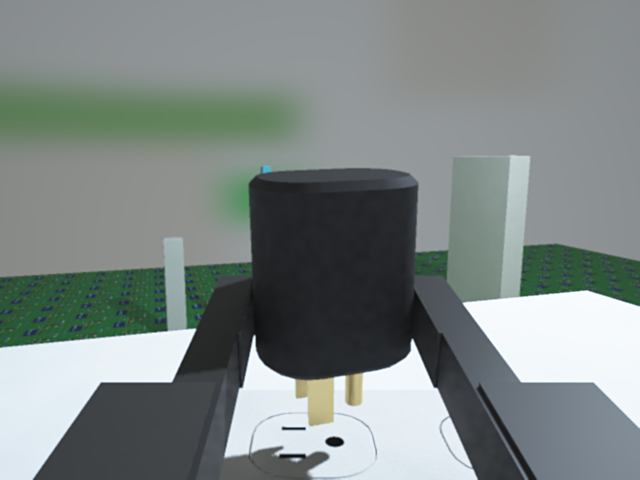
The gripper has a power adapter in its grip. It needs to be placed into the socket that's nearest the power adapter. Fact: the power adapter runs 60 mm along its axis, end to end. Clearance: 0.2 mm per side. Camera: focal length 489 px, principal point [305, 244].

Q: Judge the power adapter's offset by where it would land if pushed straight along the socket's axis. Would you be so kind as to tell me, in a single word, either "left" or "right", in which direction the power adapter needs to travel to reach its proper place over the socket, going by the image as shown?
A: left

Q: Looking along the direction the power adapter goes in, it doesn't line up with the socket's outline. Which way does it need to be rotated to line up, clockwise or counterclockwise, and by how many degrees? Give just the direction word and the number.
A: clockwise 16

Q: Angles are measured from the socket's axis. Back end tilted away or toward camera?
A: toward

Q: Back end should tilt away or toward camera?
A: away
